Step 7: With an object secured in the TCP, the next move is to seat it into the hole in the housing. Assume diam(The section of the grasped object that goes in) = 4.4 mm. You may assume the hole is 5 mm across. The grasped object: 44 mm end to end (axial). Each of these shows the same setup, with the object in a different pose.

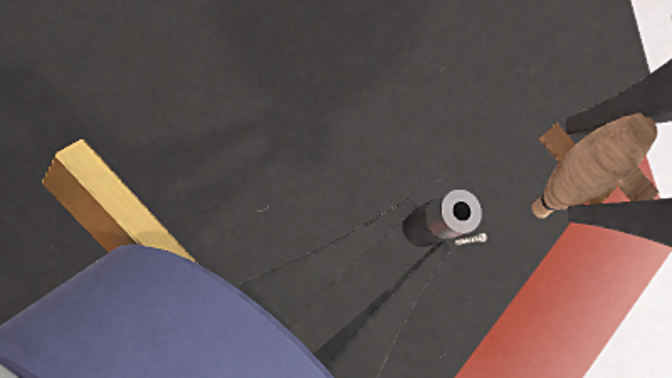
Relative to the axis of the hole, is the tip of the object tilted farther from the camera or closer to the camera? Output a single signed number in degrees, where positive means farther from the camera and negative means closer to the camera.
3
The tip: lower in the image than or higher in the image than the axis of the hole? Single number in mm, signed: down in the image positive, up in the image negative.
5.8
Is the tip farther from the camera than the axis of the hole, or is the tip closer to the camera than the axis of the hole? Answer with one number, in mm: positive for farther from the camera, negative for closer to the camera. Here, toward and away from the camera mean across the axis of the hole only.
7.0
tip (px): (539, 209)
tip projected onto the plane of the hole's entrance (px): (493, 224)

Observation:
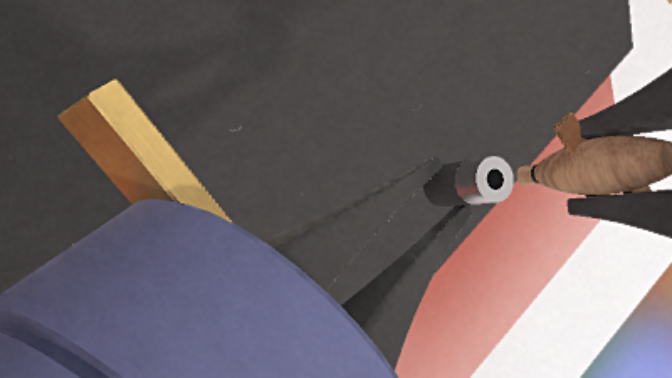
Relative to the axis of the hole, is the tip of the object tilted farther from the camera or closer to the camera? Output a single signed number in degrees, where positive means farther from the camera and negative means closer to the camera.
0
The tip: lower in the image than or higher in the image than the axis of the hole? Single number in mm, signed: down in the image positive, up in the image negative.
0.0
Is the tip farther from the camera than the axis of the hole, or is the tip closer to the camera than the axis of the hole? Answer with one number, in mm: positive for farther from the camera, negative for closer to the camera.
0.0
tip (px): (523, 175)
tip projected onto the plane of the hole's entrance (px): (495, 179)

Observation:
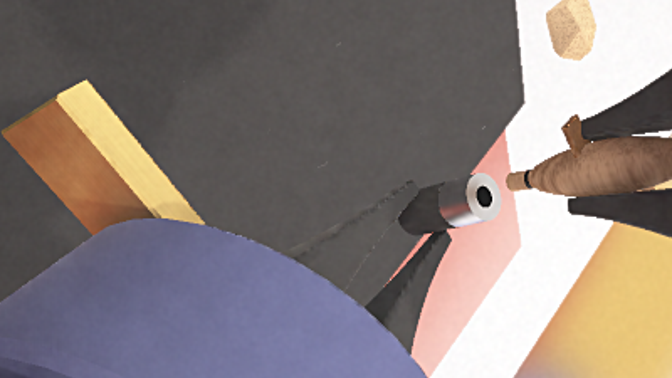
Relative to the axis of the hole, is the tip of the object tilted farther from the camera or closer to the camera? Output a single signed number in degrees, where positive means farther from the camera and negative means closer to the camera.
0
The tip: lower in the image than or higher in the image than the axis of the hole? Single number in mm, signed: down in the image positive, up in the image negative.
-1.7
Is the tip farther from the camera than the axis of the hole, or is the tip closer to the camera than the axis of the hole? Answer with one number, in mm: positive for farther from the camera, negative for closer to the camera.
4.3
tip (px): (512, 182)
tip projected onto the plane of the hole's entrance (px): (495, 186)
